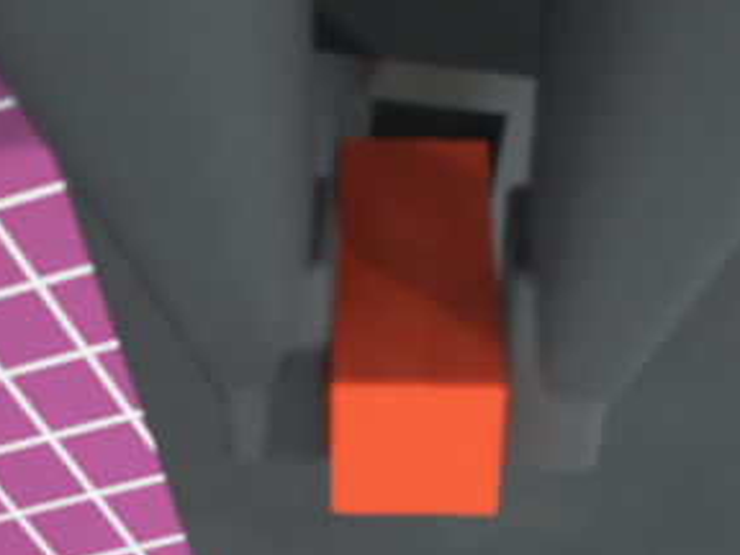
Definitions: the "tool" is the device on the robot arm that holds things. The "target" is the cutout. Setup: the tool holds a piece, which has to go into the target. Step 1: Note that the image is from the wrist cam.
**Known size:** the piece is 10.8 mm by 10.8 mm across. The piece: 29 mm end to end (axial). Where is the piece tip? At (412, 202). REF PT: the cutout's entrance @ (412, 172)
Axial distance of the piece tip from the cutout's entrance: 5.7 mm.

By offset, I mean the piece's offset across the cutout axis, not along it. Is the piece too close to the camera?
Yes.
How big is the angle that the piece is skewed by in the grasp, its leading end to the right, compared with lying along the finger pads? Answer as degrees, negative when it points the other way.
-2
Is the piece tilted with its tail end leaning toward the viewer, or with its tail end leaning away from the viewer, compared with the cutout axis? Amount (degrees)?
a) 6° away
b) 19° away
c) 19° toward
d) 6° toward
d
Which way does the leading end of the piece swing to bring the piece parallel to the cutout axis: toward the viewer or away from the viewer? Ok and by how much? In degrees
Toward, 6°
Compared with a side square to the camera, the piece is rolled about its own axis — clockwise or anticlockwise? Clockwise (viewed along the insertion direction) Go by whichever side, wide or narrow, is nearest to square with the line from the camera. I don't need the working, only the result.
Clockwise
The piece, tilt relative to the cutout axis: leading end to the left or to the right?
Left
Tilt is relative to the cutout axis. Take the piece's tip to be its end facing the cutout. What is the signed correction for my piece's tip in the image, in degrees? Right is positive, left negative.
2°
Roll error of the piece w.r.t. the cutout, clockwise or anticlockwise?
Anticlockwise
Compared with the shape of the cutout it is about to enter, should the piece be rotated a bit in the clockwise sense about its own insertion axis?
Yes
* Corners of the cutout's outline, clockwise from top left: (341, 98), (501, 117), (478, 240), (328, 223)
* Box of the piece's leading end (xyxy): [341, 138, 486, 262]
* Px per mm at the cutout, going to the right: 12.7
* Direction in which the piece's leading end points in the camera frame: [-0.04, -0.69, 0.73]
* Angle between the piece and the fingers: 84°
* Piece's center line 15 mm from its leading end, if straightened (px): (407, 337)
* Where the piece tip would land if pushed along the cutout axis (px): (414, 155)
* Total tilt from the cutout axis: 6°
